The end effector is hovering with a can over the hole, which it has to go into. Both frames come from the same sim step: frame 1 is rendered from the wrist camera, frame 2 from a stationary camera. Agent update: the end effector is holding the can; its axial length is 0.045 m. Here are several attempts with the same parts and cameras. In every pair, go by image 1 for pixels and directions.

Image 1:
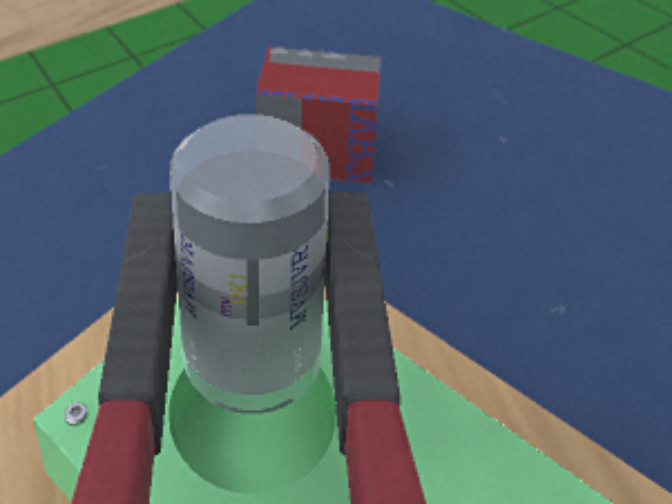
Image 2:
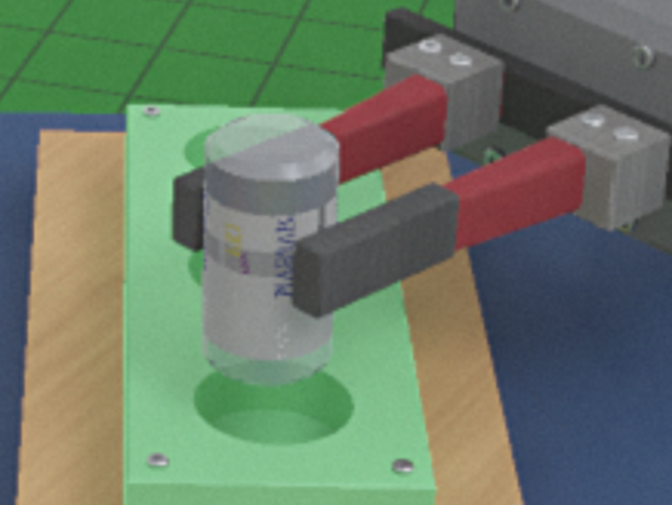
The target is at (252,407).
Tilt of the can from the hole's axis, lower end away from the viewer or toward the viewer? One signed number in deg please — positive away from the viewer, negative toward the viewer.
-2
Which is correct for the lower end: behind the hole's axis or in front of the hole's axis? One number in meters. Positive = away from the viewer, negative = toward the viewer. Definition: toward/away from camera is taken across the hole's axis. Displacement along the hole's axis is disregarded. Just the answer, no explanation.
0.0024

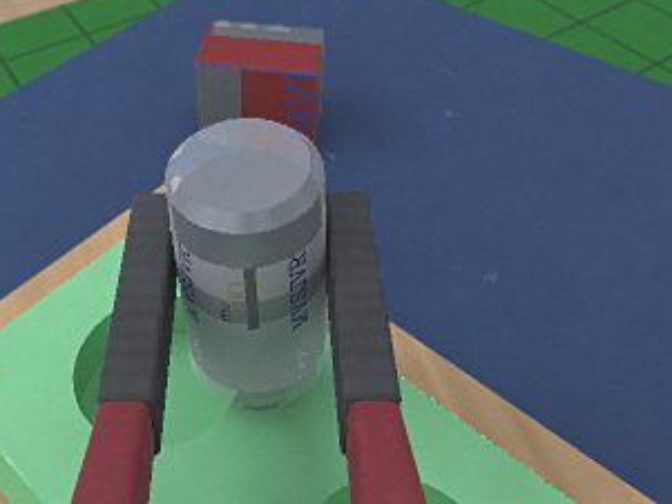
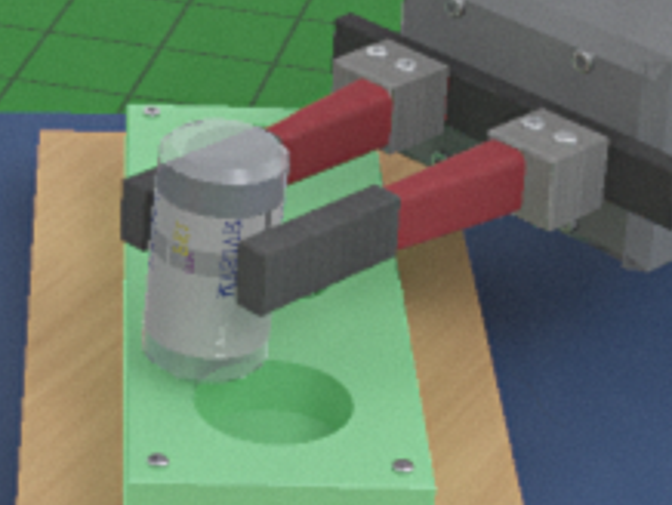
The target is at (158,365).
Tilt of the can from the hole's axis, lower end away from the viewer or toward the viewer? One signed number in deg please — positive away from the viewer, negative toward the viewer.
1

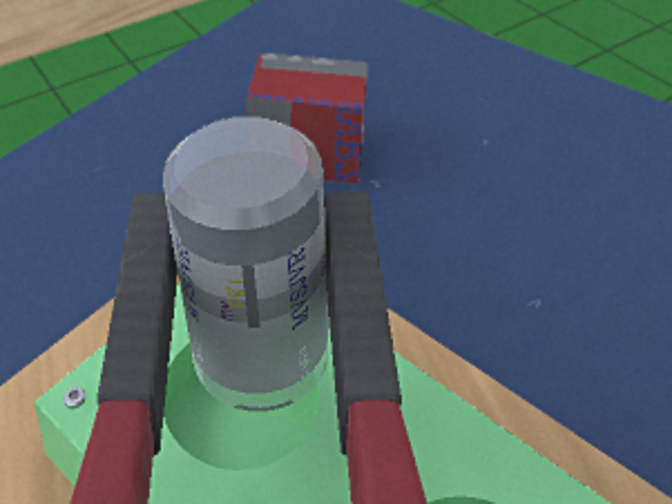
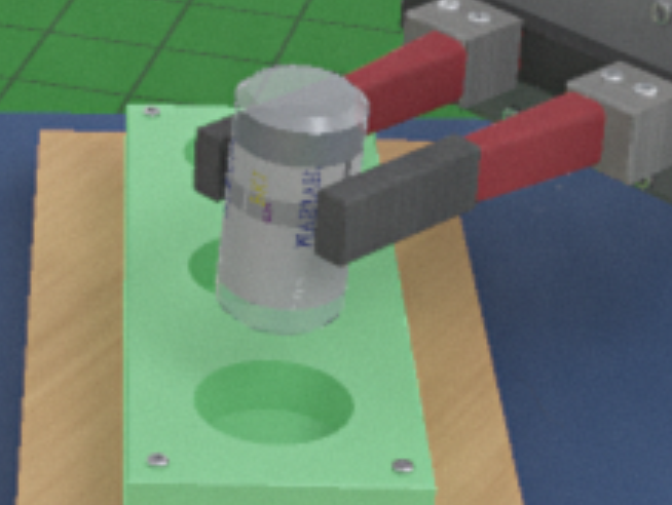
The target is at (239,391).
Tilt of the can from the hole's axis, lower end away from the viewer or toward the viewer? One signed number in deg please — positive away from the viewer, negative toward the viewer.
0
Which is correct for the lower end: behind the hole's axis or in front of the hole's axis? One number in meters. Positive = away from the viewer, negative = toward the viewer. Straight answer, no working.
-0.0044

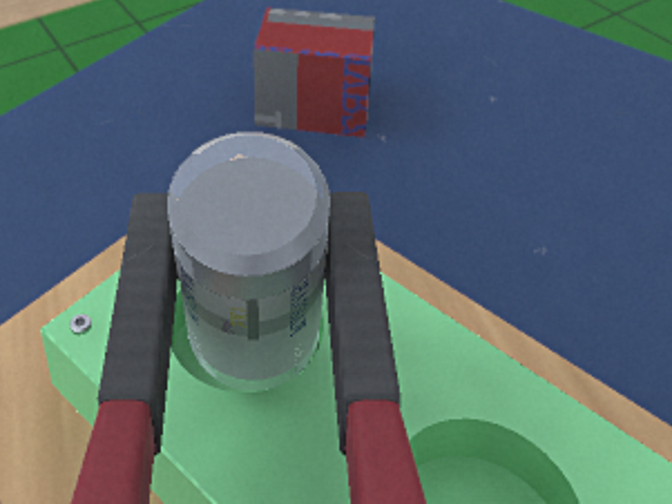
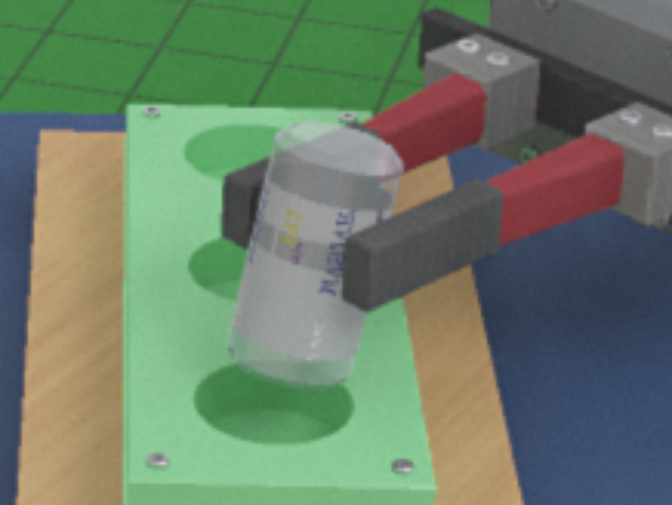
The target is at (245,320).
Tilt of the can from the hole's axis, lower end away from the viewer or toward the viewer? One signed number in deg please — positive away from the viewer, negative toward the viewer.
14
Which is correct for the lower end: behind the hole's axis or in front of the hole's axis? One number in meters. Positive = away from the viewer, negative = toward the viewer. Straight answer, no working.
-0.0050

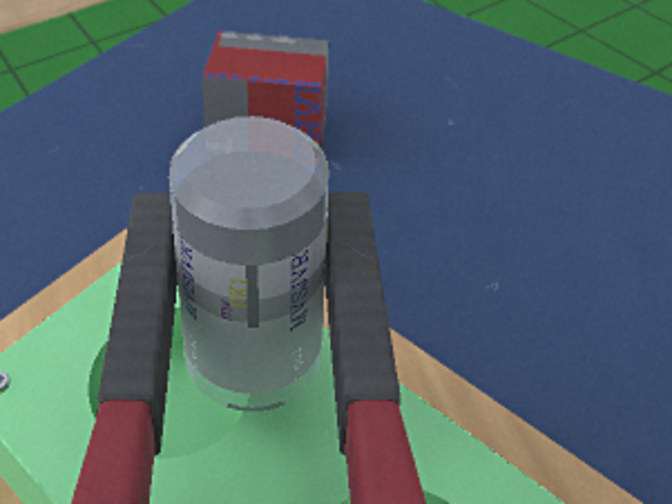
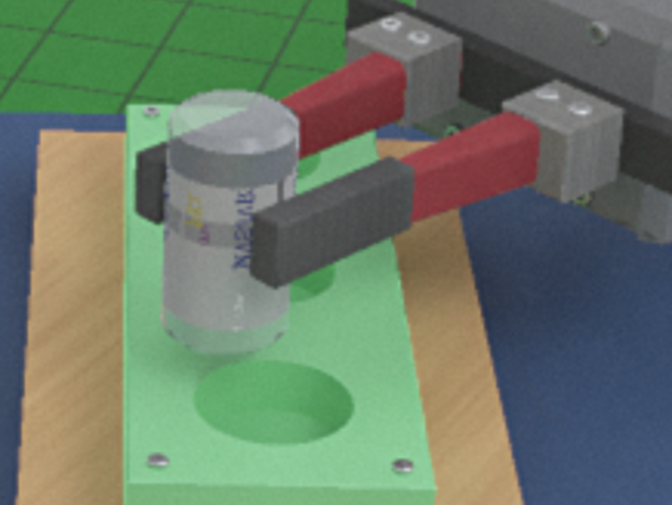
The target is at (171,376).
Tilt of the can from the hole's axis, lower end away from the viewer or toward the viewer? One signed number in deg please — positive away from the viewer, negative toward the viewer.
0
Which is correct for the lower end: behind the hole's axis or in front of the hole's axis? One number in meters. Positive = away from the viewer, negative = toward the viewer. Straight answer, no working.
-0.0028

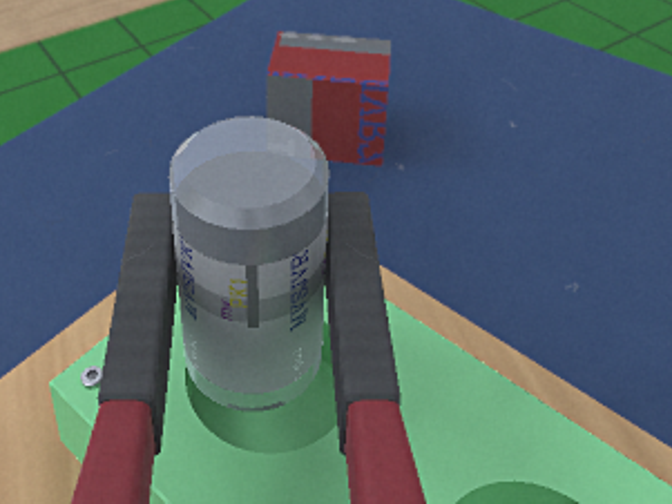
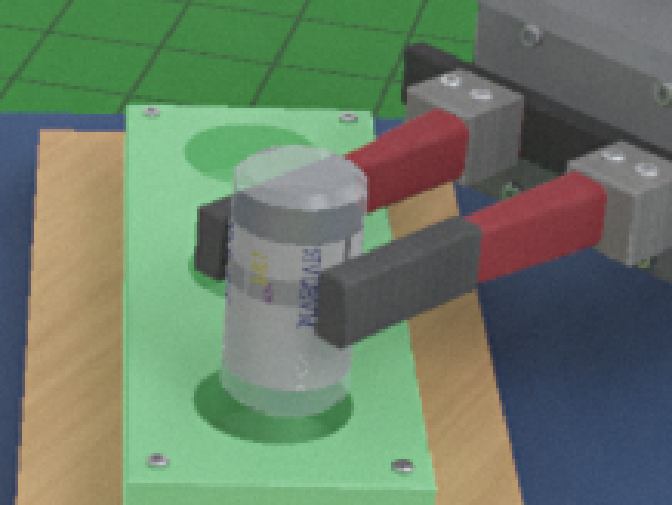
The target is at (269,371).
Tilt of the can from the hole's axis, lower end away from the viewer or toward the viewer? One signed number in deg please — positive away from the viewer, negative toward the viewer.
1
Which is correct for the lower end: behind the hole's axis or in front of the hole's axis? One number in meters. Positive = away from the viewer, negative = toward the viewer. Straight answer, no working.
0.0004
